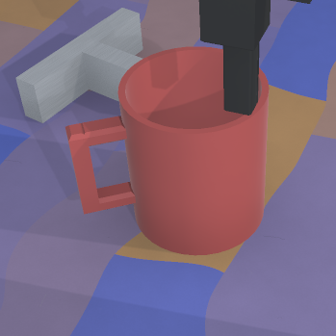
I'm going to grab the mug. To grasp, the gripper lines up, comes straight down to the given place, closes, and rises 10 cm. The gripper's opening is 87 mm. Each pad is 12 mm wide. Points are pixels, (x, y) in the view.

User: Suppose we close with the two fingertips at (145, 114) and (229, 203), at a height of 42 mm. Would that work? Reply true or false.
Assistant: true
